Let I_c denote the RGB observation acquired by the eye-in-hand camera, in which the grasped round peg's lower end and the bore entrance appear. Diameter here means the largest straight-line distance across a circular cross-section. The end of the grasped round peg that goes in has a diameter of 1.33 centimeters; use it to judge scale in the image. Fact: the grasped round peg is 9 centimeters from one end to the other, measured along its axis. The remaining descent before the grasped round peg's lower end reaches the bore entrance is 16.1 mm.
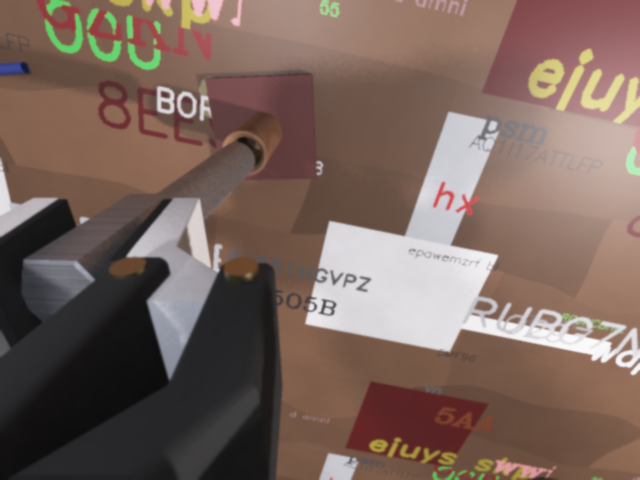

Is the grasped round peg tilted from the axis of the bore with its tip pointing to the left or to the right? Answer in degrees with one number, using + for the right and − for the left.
4.8

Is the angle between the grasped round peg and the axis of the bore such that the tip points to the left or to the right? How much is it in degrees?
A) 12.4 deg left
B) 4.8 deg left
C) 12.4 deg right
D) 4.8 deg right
D

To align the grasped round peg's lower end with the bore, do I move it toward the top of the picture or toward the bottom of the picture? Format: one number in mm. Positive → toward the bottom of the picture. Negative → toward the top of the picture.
3

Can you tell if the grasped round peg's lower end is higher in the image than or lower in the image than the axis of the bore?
Higher

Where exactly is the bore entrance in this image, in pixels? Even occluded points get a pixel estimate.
[244, 153]

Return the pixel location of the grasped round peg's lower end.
[239, 158]

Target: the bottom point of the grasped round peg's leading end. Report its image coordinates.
[240, 170]

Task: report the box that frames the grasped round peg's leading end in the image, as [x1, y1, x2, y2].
[227, 145, 251, 170]

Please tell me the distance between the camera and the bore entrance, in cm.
16.7 cm

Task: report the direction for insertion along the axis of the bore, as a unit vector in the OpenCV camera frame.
[0.07, -0.48, 0.88]

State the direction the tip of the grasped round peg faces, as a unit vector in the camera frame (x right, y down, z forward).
[0.15, -0.46, 0.87]

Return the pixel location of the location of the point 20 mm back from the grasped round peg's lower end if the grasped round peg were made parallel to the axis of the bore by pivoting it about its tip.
[224, 175]

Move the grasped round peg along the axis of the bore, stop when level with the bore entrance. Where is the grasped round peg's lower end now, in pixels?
[249, 146]
